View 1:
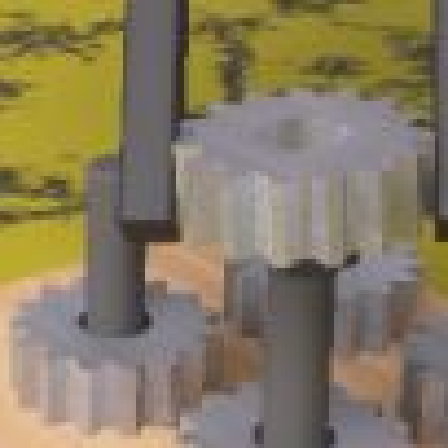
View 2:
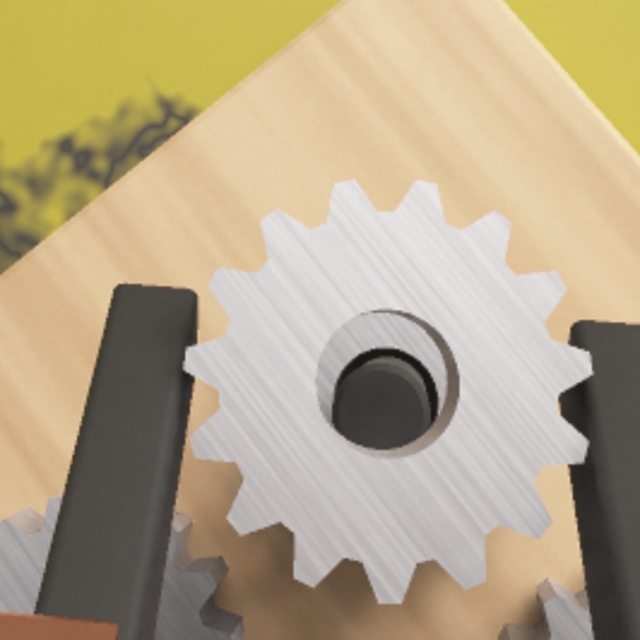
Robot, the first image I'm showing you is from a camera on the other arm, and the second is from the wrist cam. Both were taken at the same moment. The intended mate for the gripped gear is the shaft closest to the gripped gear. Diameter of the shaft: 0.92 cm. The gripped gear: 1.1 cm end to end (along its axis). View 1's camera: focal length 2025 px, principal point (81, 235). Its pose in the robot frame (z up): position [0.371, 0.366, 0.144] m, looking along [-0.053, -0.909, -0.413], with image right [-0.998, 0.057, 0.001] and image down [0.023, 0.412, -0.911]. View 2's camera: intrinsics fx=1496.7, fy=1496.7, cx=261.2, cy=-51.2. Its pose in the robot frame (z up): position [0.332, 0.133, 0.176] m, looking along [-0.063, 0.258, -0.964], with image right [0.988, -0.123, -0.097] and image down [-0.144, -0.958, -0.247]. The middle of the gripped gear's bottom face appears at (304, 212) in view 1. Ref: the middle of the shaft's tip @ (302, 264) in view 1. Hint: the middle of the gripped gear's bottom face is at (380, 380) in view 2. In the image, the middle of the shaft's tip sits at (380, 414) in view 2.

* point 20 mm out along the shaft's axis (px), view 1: (309, 122)
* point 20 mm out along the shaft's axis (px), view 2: (375, 427)
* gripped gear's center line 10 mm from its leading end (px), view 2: (386, 382)
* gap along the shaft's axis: 8.9 mm
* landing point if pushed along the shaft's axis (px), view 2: (382, 377)
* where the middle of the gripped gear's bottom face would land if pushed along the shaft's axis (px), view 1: (301, 275)
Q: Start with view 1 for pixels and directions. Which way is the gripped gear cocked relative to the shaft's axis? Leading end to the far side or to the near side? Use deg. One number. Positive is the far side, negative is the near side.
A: 1
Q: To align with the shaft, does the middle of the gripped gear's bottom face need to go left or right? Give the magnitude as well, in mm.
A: 0.0 mm
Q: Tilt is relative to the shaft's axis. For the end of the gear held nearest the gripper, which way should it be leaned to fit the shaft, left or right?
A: right
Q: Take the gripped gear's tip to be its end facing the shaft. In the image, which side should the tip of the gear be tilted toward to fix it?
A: Left
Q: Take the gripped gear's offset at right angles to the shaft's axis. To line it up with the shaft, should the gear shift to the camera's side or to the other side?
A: the other side
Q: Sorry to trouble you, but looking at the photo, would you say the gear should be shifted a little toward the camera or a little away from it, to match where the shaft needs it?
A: away
